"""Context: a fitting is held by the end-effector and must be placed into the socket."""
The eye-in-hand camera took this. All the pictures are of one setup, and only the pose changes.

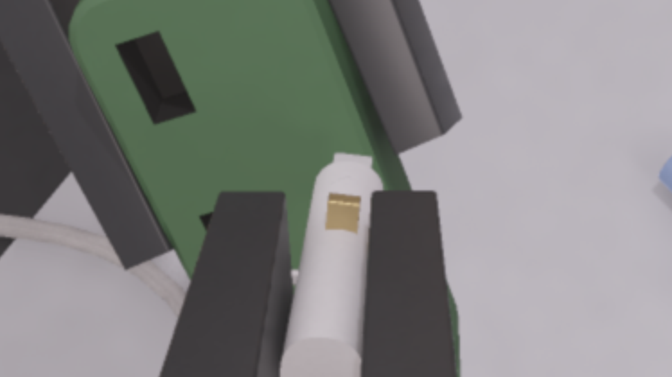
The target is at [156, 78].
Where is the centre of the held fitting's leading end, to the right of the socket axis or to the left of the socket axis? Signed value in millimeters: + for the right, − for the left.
23
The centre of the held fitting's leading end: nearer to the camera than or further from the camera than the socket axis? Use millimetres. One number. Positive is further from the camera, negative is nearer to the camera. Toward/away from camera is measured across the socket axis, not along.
3
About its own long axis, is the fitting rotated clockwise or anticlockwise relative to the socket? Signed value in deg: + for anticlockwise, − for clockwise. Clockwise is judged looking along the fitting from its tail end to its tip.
-25
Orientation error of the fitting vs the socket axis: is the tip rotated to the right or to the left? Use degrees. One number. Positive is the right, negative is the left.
2
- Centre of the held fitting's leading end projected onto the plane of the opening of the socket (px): [354, 154]

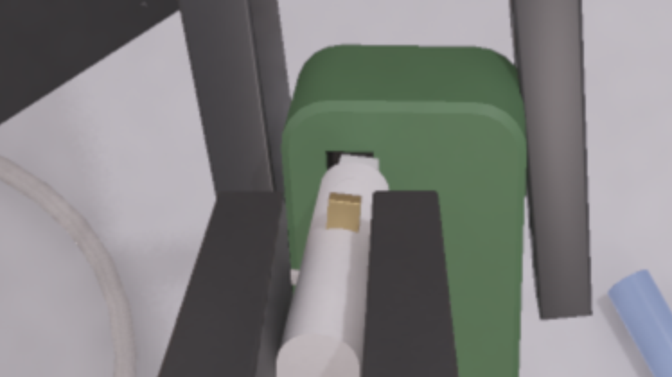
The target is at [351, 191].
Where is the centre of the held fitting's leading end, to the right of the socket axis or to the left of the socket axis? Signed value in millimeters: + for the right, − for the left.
1
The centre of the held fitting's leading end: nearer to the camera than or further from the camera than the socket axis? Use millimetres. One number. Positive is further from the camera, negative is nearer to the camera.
-1
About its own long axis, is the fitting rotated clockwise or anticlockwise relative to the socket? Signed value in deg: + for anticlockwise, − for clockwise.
-6
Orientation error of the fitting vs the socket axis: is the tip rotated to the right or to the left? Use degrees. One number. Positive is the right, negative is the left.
1
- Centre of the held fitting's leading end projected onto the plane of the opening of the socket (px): [359, 182]

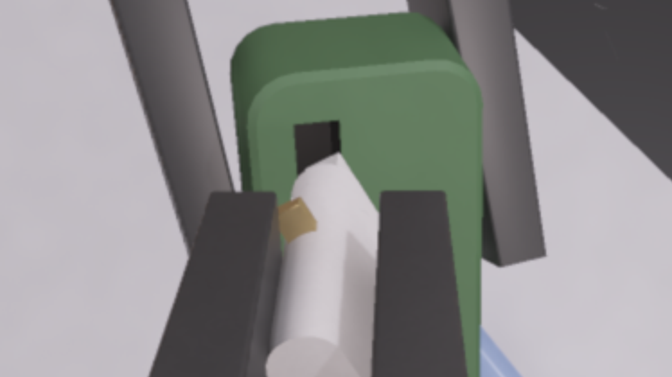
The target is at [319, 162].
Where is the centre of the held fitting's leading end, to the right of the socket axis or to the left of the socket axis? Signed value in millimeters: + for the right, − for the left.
2
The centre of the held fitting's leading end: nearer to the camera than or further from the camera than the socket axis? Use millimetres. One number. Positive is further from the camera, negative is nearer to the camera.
1
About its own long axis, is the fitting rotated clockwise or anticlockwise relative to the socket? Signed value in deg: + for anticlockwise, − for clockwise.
27
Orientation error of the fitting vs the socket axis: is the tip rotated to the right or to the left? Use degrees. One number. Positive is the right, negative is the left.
13
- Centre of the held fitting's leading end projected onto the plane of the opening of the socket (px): [335, 164]

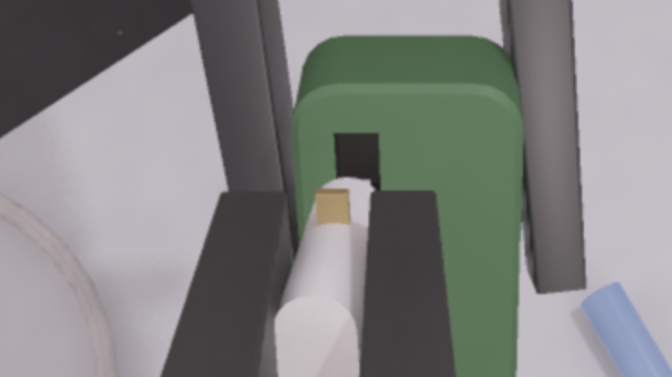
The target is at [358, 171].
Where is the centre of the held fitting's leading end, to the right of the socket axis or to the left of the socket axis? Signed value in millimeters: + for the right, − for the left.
0
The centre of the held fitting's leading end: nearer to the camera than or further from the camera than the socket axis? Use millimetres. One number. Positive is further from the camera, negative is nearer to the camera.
0
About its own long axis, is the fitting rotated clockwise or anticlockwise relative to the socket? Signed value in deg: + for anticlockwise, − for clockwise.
2
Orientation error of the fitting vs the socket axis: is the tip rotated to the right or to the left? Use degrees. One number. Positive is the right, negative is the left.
3
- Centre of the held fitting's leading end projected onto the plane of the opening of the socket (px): [359, 175]

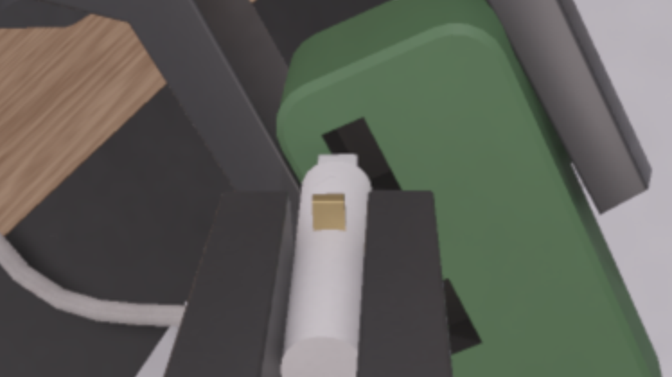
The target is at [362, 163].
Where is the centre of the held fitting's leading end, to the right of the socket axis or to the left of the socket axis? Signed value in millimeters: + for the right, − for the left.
-2
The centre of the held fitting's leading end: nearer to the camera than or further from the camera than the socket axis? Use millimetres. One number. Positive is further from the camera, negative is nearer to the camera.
2
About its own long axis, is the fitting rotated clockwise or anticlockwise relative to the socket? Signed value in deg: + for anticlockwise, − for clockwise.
-25
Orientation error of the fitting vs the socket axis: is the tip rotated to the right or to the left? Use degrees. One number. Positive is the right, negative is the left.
-2
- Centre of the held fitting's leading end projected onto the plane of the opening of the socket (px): [341, 175]

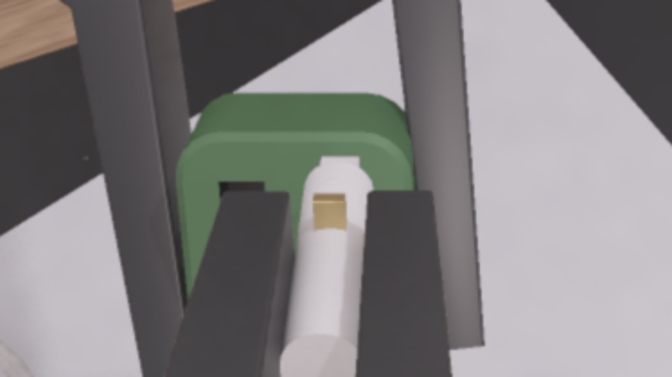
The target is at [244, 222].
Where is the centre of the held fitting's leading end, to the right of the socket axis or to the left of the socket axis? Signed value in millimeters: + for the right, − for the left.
10
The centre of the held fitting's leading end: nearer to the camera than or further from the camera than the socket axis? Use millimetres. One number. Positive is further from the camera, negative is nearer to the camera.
-9
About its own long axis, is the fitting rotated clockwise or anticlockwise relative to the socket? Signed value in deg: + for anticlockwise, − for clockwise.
0
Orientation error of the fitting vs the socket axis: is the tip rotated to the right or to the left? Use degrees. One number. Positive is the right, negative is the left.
-3
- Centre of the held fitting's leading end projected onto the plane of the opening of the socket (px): [345, 170]
